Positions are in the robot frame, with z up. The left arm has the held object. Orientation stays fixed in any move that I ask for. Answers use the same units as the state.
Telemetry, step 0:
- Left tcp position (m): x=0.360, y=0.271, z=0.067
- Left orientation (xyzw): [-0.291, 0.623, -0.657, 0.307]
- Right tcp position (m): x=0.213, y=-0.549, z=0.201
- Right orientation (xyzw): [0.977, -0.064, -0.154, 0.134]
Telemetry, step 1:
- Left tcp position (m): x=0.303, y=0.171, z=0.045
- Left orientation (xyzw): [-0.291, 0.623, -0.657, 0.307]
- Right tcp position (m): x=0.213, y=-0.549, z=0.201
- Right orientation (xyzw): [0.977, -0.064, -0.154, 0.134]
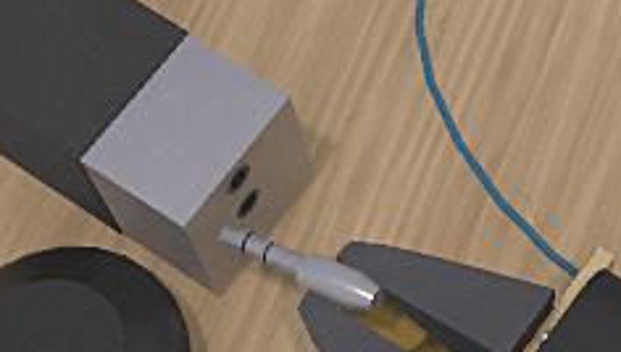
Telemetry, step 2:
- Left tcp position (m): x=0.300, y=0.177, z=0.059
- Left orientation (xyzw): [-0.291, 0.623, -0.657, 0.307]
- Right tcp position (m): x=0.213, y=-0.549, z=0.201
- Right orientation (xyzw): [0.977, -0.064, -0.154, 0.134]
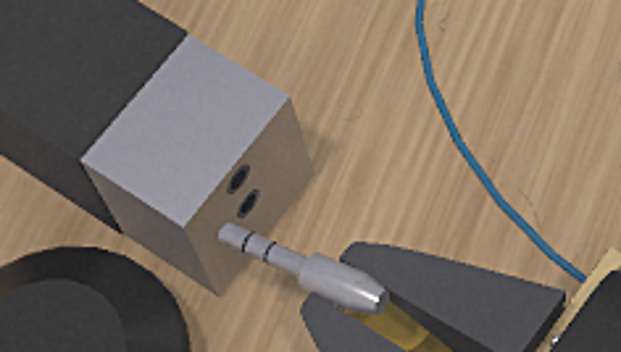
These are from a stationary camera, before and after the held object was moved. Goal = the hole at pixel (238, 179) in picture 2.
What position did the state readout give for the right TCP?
x=0.213, y=-0.549, z=0.201

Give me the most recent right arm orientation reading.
[0.977, -0.064, -0.154, 0.134]
